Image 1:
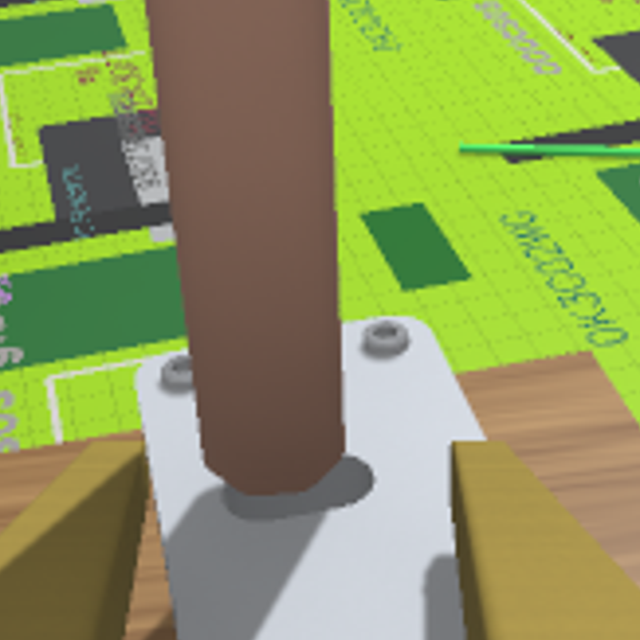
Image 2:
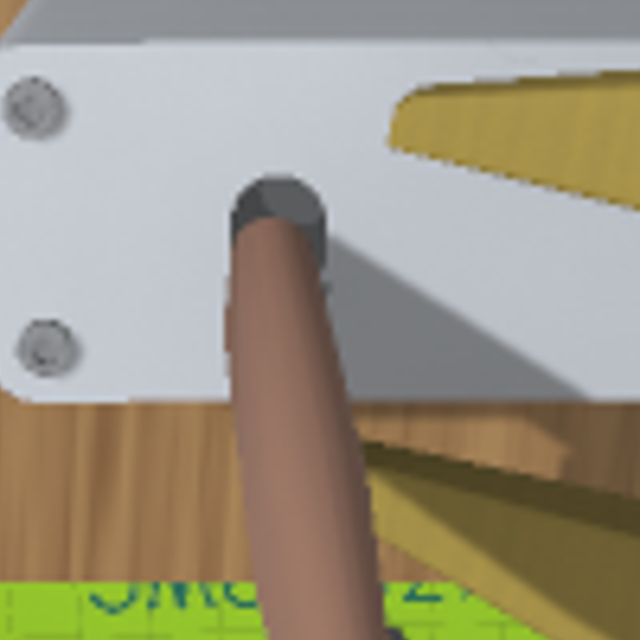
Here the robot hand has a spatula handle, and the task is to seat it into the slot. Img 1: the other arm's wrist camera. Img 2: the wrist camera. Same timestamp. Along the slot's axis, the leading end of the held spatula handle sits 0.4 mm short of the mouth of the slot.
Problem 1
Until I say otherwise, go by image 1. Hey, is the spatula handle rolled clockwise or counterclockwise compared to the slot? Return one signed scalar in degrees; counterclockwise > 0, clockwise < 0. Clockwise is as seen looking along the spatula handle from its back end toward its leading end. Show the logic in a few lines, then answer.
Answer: Across its leading end, its midline runs from [234, 481] to [317, 475]
Matched to the slot, that would run from [234, 485] to [317, 471]
So it's rolled about 8° clockwise
Answer: -8
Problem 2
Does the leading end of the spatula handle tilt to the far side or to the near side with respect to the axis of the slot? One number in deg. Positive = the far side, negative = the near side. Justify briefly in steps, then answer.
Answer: If it were straight, the spatula handle would be seen about 50° from end-on
It's seen about 44° from end-on
Its back end leans 50 - 44 = 6° to the near side, so its leading end points to the far side
Answer: +6
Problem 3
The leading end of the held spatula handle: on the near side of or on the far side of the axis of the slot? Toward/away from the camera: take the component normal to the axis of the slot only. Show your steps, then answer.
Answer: Image 1: leading end at [276, 478], slot at [298, 486]
Image 2: leading end at [265, 278], slot at [279, 256]
Let g be the gap along the axis, d the offset away from image 1's camera, and s the offset to the right in image 1
s ≈ -2.1 mm
In image 1 it looks 1.0 mm out along the axis: 0.77 g + 0.64 d + 0.01 s = 1.0
In image 2 it looks -0.8 mm across the axis (right is positive): -1.0 d - 0.09 s = -0.8
Solving: g = 0.5 mm, d = 1.0 mm
Answer: Far side
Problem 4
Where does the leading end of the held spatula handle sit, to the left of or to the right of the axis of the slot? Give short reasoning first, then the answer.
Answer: Leading end at [276, 478], slot at [298, 486]
Gap along the axis ≈ 0.4 mm
Pushed straight in, it lands at [276, 481]
Its miss has a component of 21.2 px left
Scale that way ≈ 10.18 px/mm
Offset = 21.2 / 10.18 = 2.1 mm
Answer: Left
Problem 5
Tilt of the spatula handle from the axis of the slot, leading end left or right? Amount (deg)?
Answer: Left, 1°
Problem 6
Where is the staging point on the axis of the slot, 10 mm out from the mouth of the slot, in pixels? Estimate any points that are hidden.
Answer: [290, 405]
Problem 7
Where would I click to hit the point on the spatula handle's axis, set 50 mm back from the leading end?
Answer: [239, 28]
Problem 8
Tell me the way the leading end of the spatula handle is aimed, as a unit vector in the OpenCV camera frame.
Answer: [0.03, 0.76, 0.65]
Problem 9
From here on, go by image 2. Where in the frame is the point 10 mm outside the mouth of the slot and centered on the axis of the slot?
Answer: [272, 291]
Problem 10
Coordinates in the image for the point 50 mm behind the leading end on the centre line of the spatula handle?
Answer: [304, 494]
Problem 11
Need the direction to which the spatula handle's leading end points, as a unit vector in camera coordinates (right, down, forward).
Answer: [-0.12, -0.44, 0.89]
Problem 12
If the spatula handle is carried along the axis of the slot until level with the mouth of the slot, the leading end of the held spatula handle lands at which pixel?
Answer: [266, 277]
